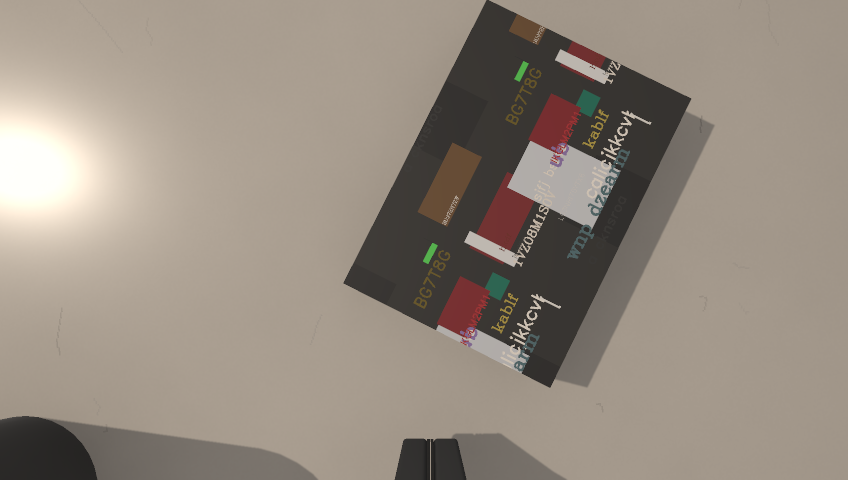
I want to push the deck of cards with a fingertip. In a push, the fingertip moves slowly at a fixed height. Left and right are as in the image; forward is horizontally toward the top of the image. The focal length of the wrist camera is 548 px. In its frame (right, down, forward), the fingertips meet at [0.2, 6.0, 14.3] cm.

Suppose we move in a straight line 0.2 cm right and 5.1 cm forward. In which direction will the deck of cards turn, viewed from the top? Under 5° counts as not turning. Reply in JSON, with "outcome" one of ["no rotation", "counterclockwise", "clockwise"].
{"outcome": "clockwise"}
